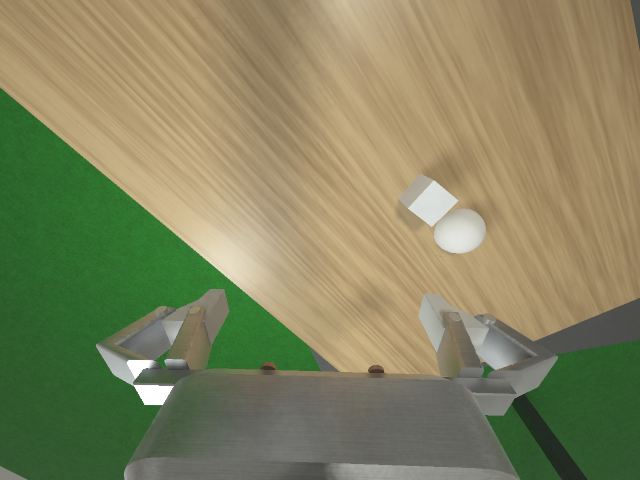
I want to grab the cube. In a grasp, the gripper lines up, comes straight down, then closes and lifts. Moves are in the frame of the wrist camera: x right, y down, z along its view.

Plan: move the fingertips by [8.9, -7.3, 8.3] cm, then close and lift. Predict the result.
It's held firmly, and lifts cleanly.

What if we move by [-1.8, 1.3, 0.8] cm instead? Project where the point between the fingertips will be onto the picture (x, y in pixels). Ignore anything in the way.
[291, 322]

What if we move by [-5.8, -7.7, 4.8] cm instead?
[243, 181]

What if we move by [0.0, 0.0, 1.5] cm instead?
[322, 296]

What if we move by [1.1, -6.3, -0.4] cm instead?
[345, 182]
